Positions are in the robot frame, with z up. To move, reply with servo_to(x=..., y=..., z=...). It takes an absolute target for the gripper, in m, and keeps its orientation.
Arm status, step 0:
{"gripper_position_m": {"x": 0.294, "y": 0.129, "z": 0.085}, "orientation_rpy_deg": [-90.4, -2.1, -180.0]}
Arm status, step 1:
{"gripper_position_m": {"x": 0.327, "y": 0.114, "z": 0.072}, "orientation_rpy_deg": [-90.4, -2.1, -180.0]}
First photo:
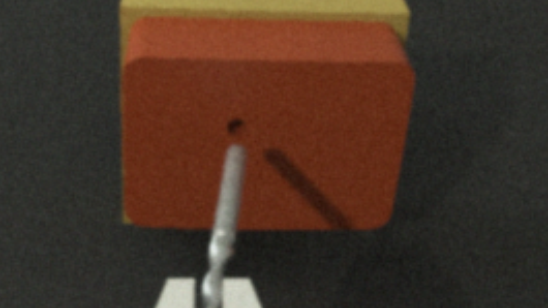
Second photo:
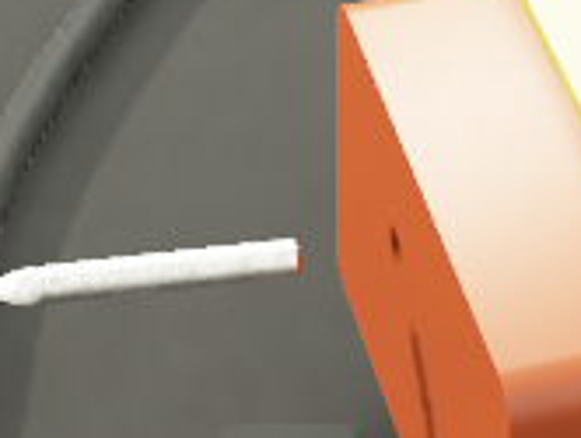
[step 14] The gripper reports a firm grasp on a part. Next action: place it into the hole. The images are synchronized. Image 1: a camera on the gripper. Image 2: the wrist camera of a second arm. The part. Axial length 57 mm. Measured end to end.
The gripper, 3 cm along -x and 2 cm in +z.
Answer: servo_to(x=0.297, y=0.114, z=0.092)
